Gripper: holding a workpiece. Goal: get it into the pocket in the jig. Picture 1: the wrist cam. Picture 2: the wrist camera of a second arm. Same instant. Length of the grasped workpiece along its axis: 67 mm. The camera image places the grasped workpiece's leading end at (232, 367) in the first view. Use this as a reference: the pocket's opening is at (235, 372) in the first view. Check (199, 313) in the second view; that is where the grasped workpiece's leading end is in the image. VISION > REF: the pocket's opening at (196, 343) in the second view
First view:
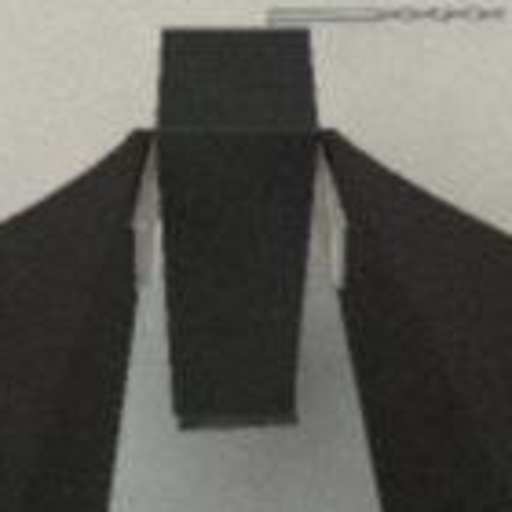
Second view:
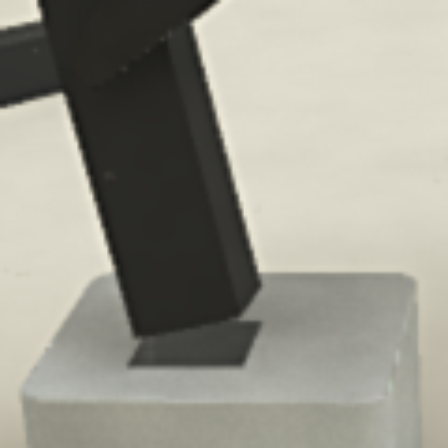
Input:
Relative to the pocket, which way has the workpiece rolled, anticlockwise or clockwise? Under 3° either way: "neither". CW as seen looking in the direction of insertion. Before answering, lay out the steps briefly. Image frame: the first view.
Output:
Across its tip, its midline runs from (174, 367) to (290, 366)
Matched to the pocket, that would run from (174, 366) to (290, 366)
So it's rolled about 0°
Final answer: neither
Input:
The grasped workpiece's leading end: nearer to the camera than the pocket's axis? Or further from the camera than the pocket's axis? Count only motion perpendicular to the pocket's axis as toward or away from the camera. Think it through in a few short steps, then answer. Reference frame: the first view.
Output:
The first view: tip at (232, 367), pocket at (235, 372)
The second view: tip at (199, 313), pocket at (196, 343)
Let g be the gap along the axis, d the offset away from the first view's camera, and s the offset to the right in the first view
s ≈ -0.3 mm
In the first view it looks 1.1 mm out along the axis: 0.37 g + 0.93 d = 1.1
In the second view it looks 5.2 mm out along the axis: 0.92 g - 0.01 d + 0.4 s = 5.2
Solving: g = 5.8 mm, d = -1.1 mm
Final answer: Nearer
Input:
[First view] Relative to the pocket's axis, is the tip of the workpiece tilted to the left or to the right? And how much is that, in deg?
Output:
10° left
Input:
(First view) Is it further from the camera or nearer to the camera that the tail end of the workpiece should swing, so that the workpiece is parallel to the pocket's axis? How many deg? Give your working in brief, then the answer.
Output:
If it were straight, the workpiece would be seen about 22° from end-on
It's seen about 33° from end-on
Its tail end leans 33 - 22 = 11° further from the camera, so its tip points nearer to the camera
Final answer: 11° nearer
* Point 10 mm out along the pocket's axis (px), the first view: (229, 351)
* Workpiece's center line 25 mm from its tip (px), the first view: (233, 278)
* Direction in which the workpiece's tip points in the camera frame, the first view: [0.00, 0.75, 0.66]
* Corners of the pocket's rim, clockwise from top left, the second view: (152, 320), (262, 320), (243, 368), (126, 367)
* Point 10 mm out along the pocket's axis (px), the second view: (191, 291)
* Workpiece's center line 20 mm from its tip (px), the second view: (170, 206)
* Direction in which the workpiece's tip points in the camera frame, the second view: [0.24, 0.93, 0.28]
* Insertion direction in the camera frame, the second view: [0.05, 0.90, 0.44]
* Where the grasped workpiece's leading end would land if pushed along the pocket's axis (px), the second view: (202, 343)
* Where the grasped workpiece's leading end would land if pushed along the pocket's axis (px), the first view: (235, 378)
